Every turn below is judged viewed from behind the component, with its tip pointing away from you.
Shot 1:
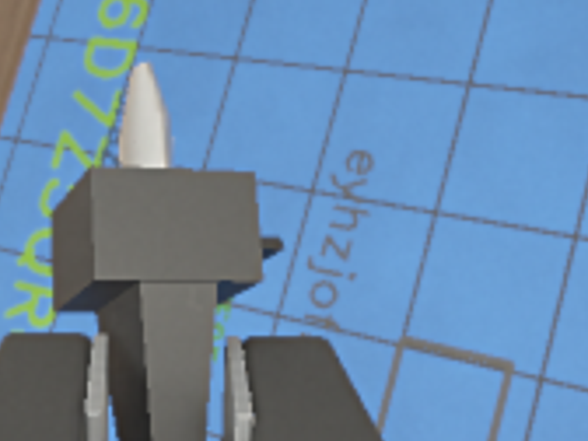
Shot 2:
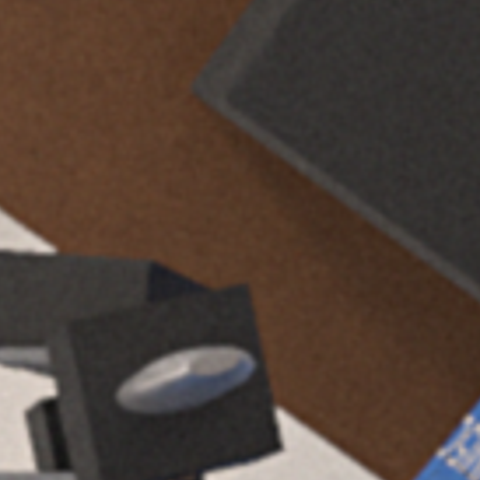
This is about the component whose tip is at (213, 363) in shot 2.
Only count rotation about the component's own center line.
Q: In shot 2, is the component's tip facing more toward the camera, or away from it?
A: Toward
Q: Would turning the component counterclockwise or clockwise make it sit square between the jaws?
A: Counterclockwise
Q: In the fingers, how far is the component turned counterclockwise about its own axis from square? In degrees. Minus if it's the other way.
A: -16
